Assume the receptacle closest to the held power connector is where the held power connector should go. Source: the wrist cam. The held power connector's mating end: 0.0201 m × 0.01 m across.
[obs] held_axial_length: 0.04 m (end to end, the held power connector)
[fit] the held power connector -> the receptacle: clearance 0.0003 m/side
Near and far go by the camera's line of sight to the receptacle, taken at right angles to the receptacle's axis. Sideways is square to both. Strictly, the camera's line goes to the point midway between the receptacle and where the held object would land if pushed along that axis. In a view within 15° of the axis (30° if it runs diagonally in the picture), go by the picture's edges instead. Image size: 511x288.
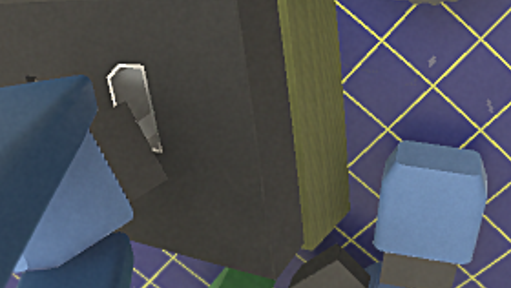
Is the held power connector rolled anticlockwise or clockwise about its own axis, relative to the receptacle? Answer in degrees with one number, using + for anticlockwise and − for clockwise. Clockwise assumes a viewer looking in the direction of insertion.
29.3
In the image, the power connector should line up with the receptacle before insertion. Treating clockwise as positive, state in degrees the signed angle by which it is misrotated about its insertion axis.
-29.3°
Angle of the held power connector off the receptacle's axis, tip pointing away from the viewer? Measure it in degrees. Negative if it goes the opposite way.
-7.3
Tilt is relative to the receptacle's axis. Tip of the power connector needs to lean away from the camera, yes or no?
Yes
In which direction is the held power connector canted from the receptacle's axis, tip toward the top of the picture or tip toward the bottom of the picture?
down
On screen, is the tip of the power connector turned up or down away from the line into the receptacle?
down
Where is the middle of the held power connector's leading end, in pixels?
(137, 145)
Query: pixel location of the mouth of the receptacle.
(133, 107)
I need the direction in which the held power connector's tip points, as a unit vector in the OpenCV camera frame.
[0.67, -0.42, 0.62]
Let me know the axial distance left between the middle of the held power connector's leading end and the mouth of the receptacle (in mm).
4.3
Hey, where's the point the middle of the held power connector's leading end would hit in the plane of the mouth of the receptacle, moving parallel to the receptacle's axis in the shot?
(148, 136)
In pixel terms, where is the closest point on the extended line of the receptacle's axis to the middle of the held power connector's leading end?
(121, 115)
